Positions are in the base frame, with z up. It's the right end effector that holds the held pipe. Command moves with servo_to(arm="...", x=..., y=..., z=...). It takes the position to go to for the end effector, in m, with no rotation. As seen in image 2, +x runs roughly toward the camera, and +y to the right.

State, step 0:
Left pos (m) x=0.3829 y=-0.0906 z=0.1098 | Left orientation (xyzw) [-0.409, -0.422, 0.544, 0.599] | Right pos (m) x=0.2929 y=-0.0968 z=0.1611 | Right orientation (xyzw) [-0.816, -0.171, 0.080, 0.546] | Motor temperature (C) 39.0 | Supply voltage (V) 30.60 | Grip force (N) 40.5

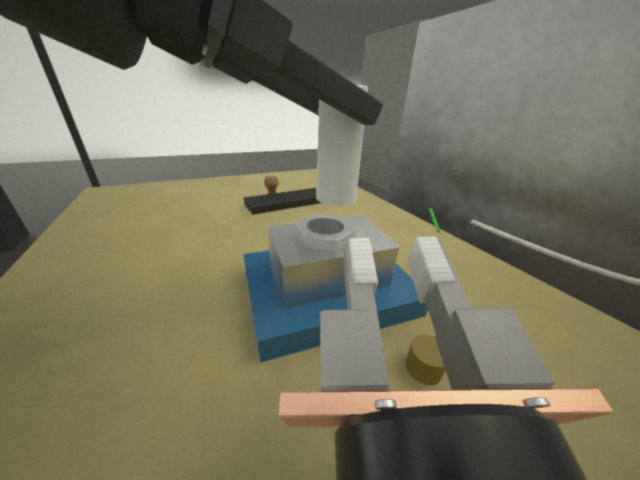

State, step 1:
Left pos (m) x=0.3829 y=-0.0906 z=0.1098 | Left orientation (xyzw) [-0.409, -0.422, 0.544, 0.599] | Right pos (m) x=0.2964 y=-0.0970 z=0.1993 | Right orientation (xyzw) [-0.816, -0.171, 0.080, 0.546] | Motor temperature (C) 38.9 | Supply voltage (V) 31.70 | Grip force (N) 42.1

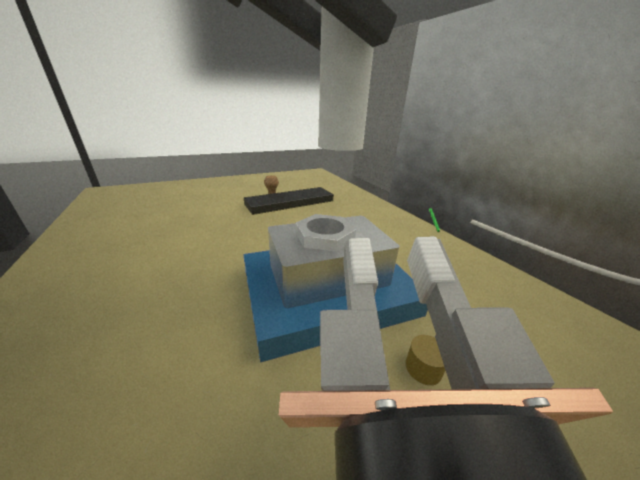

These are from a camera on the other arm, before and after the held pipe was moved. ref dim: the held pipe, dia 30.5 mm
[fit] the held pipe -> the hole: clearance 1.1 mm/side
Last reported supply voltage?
31.70 V
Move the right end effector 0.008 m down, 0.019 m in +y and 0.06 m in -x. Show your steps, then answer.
Now at x=0.2964 y=-0.0970 z=0.1993
Move by x=-0.0600 y=0.0190 z=-0.0080
x: 0.2964 - 0.0600 = 0.2364
y: -0.0970 + 0.0190 = -0.0780
z: 0.1993 - 0.0080 = 0.1913
=> servo_to(arm="right", x=0.2364, y=-0.0780, z=0.1913)
